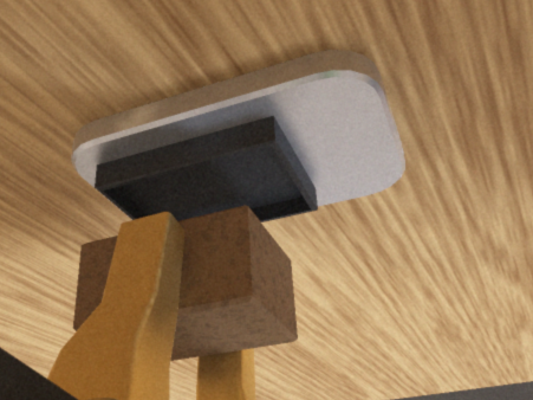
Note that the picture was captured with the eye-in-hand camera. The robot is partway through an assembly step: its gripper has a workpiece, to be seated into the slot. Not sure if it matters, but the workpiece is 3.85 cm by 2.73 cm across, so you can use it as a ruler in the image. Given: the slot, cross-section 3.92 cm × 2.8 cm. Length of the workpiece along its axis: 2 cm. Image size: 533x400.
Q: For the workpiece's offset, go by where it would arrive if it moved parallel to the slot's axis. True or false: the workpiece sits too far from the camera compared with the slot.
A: True

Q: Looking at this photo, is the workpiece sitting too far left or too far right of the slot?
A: It's sitting too far left.

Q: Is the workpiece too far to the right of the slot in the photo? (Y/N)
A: N

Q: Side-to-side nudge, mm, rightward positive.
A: 5 mm
